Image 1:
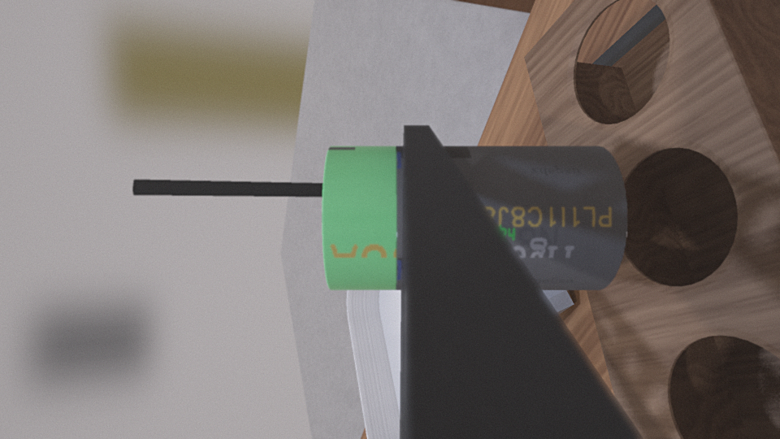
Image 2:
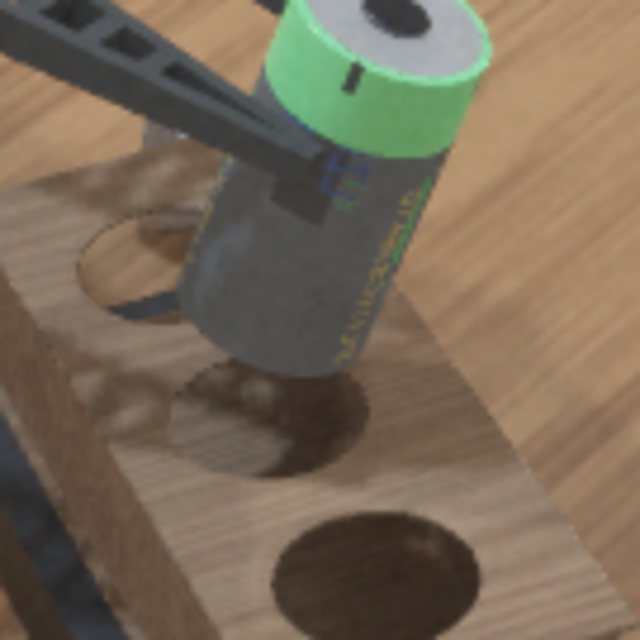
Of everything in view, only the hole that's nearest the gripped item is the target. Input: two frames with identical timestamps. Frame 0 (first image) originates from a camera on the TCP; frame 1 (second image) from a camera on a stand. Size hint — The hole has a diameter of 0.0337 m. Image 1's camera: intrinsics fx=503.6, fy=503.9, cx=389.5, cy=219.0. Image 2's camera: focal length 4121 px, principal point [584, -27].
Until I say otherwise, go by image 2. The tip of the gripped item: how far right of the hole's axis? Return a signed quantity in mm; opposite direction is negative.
1.1
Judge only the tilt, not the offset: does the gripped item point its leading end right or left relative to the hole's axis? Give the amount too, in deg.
left, 20.8°
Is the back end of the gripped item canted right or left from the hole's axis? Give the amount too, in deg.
right, 20.8°
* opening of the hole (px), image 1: [666, 217]
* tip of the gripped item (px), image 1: [595, 218]
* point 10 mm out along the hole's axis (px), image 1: [634, 217]
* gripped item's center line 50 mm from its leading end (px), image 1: [378, 218]
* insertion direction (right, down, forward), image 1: [0.93, -0.01, 0.36]
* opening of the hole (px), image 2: [269, 410]
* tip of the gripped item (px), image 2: [270, 311]
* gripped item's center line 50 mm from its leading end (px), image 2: [371, 72]
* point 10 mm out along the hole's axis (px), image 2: [266, 363]
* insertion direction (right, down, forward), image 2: [0.00, 0.84, 0.55]
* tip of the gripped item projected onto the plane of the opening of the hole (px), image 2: [275, 409]
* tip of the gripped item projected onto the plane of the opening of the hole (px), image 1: [662, 217]
